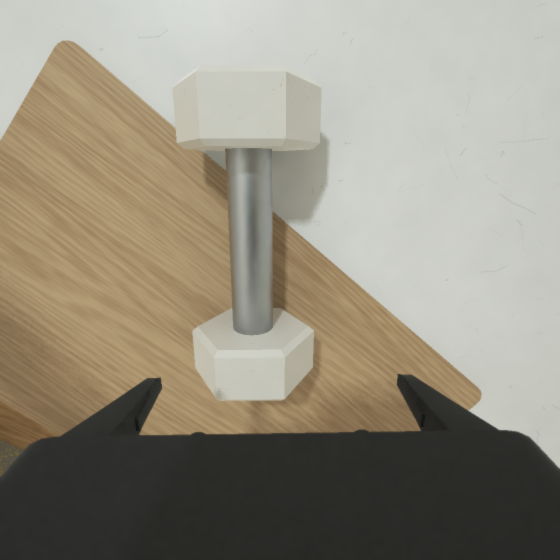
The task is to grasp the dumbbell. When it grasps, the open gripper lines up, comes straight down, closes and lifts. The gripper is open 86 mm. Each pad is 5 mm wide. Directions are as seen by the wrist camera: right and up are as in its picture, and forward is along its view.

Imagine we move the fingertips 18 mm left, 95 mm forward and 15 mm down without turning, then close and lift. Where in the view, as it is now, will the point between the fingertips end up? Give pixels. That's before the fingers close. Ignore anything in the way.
[251, 362]

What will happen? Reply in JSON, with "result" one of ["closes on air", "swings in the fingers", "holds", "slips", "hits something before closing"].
{"result": "swings in the fingers"}

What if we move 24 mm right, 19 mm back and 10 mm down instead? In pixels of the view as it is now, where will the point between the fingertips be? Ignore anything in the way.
[354, 430]

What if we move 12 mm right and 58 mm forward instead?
[301, 350]
